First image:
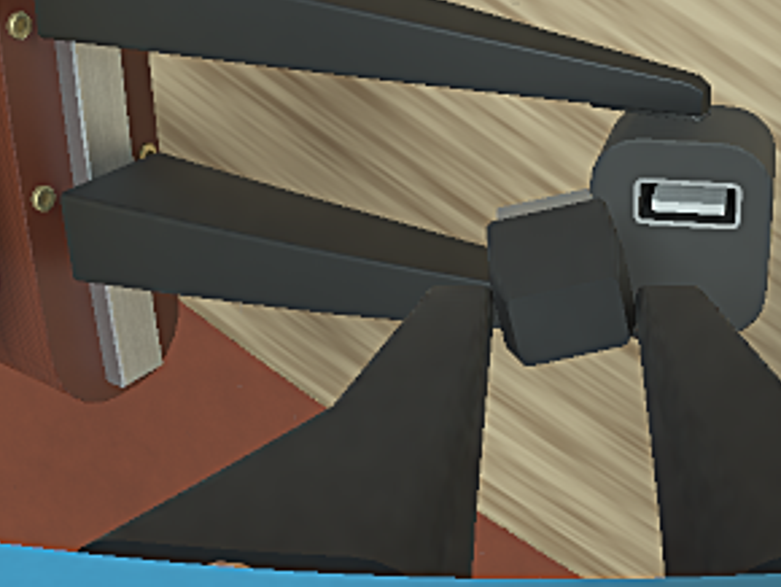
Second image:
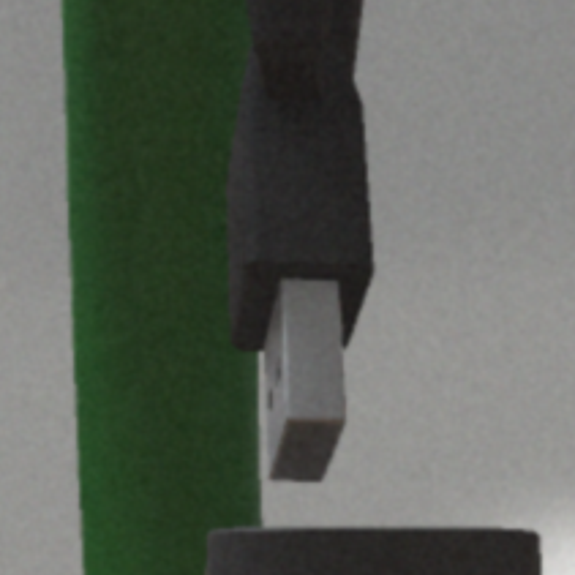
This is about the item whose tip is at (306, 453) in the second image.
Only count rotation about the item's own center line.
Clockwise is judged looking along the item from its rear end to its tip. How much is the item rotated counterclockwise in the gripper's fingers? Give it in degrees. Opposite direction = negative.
12

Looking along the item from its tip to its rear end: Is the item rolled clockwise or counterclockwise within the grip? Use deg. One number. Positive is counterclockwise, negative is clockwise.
-12

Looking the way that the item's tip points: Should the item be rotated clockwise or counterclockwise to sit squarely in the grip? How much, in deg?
Clockwise, 12°

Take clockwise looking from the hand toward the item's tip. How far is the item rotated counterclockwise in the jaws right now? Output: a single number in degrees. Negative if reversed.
12
